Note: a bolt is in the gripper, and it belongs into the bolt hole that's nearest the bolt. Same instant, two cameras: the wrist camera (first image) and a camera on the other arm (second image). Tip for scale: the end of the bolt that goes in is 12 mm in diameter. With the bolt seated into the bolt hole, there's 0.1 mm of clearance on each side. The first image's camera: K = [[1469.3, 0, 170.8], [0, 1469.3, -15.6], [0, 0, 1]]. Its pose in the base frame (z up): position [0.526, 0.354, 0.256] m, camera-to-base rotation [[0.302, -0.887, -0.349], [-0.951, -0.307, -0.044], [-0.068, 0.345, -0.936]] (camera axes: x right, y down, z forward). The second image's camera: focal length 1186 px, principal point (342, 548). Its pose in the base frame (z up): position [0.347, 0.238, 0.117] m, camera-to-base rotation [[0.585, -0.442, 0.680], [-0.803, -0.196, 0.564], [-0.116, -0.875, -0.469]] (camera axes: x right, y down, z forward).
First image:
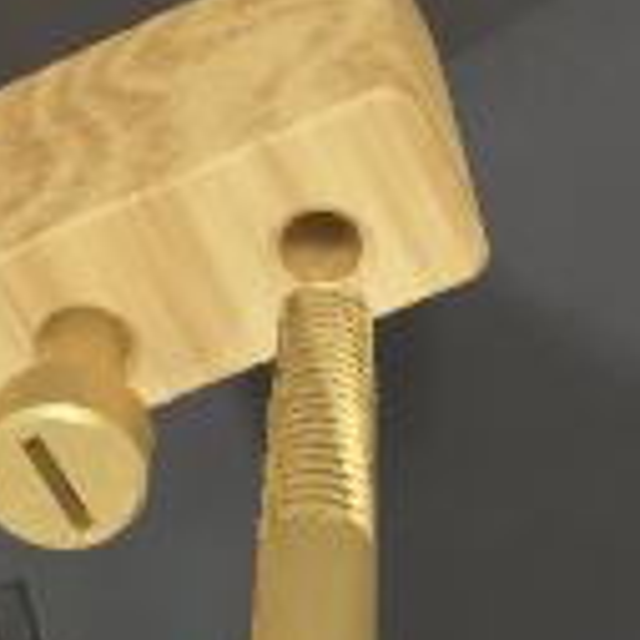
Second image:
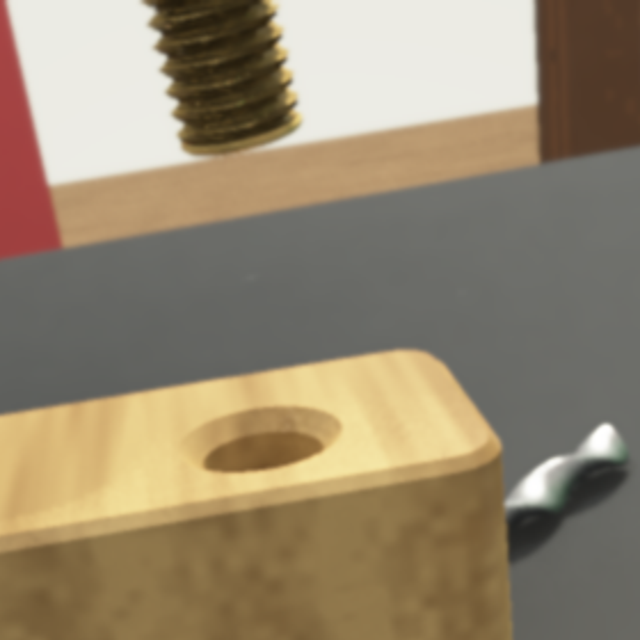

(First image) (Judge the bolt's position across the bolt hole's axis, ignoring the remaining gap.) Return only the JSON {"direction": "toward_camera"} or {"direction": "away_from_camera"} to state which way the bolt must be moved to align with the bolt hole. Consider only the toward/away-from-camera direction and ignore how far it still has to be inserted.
{"direction": "away_from_camera"}
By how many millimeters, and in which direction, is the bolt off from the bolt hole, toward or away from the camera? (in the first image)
7 mm toward the camera
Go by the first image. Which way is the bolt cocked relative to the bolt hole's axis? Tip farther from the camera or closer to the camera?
closer
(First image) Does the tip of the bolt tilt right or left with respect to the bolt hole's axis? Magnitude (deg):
3 degrees right
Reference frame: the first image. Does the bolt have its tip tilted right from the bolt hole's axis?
yes
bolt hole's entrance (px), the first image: (321, 255)
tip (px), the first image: (326, 317)
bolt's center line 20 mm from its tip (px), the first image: (321, 432)
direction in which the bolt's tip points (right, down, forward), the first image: [0.12, -0.44, 0.89]
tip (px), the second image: (242, 137)
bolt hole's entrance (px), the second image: (260, 437)
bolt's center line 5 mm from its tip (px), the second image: (229, 81)
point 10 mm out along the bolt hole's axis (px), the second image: (244, 339)
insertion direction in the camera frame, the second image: [0.12, 0.88, 0.47]
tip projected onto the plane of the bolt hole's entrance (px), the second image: (283, 408)
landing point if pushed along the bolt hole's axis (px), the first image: (320, 210)
